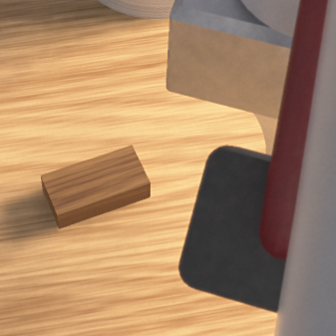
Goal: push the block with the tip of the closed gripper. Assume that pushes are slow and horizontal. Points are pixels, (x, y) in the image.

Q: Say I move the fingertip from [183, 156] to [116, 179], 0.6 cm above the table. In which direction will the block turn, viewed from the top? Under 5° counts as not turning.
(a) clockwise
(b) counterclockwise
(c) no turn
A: c
